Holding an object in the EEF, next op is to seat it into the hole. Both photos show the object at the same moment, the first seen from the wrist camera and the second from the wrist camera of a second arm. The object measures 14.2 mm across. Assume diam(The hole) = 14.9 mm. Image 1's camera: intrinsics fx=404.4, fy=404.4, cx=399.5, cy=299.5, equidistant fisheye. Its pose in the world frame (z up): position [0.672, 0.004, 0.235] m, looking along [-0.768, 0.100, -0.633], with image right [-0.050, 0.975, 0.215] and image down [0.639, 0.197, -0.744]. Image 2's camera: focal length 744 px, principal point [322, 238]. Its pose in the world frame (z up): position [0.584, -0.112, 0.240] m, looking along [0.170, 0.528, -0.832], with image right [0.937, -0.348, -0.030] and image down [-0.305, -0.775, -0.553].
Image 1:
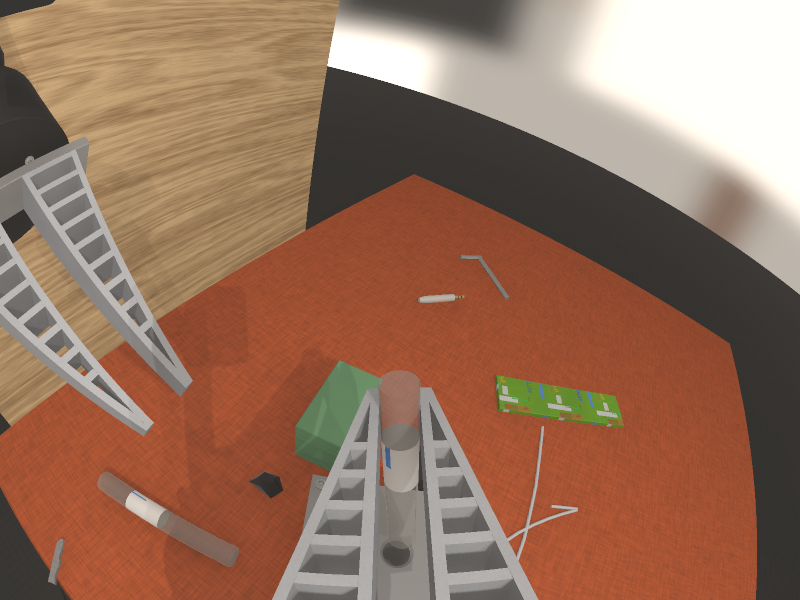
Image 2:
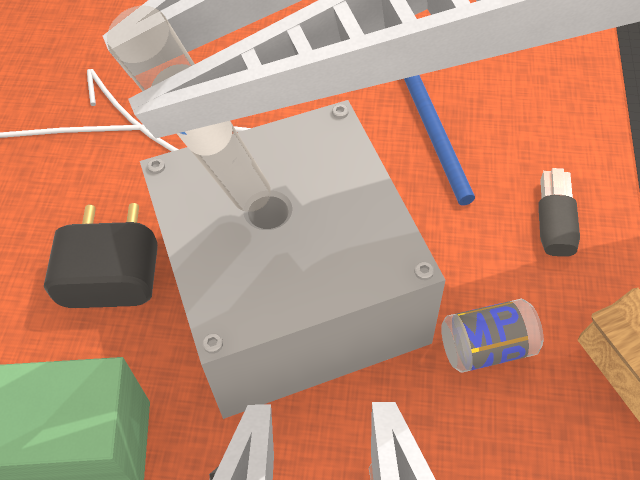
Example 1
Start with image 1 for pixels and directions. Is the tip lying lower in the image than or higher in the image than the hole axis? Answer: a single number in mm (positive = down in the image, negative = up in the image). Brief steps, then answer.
Tip at [402, 538], hole at [397, 552]
Gap along the axis ≈ 12.6 mm
Pushed straight in, it lands at [397, 544]
Its miss has a component of 8.4 px up in the image
Scale that way ≈ 1.72 px/mm
Offset = 8.4 / 1.72 = 4.9 mm
Final answer: -4.9
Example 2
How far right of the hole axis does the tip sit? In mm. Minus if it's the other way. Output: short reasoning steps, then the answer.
Tip at [402, 538], hole at [397, 552]
Gap along the axis ≈ 12.6 mm
Pushed straight in, it lands at [397, 544]
Its miss has a component of 0.2 px right
Scale that way ≈ 1.86 px/mm
Offset = 0.2 / 1.86 = 0.1 mm
Final answer: 0.1
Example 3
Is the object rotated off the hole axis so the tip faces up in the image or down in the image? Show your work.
Tip at [402, 538]
50 mm back along its center line: [401, 481]
If it were straight, that would be at [429, 505]
The difference has a component of 24.7 px up in the image
At about 2.18 px/mm, that's 24.7 / 2.18 = 11.3 mm
Its back end leans asin(11.3 / 50) = 13° that way, so its tip points down in the image
Final answer: Down
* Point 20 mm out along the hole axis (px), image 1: [405, 543]
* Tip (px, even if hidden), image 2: [251, 193]
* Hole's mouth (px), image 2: [267, 209]
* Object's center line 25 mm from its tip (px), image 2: [232, 167]
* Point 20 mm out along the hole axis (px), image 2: [262, 175]
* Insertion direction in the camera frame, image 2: [0.03, 0.55, 0.83]
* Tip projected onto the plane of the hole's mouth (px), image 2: [255, 214]
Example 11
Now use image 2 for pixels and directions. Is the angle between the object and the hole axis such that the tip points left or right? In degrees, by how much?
10° right
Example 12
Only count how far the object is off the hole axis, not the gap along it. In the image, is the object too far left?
Yes
